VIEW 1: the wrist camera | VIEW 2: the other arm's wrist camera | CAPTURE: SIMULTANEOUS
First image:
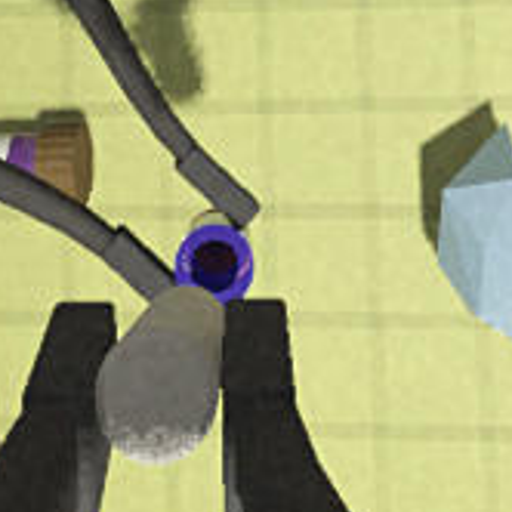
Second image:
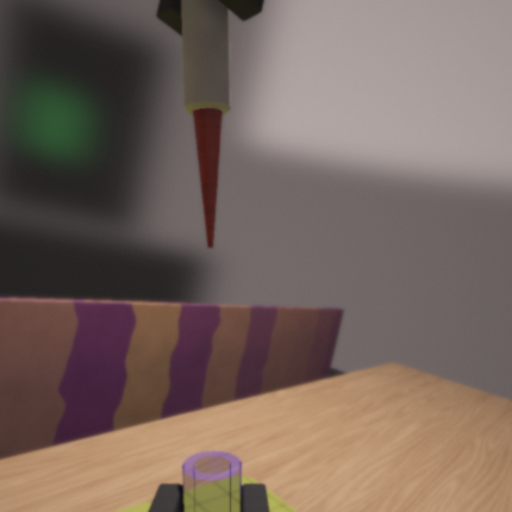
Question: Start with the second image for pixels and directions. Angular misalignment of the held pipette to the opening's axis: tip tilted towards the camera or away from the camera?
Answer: away
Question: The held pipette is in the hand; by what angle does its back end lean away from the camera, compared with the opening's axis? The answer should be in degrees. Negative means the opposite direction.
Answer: -2
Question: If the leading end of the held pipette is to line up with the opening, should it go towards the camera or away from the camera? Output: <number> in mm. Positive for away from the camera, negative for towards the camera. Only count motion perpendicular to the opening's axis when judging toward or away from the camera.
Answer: 1.9
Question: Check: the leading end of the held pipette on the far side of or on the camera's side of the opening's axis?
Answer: camera's side
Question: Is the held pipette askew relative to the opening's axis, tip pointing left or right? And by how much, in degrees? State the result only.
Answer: 1 deg right
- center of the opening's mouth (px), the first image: [214, 266]
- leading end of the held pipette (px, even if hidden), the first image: [199, 303]
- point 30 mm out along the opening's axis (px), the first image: [211, 284]
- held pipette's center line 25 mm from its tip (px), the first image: [190, 322]
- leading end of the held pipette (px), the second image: [210, 248]
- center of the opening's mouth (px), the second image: [212, 464]
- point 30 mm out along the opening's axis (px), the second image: [211, 368]
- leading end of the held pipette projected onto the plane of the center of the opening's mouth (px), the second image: [212, 467]
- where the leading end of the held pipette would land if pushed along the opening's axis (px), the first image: [207, 260]
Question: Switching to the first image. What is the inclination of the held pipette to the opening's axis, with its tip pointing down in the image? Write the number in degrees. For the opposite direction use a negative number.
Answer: 2
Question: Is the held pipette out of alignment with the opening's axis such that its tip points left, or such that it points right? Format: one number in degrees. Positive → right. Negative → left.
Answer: 1
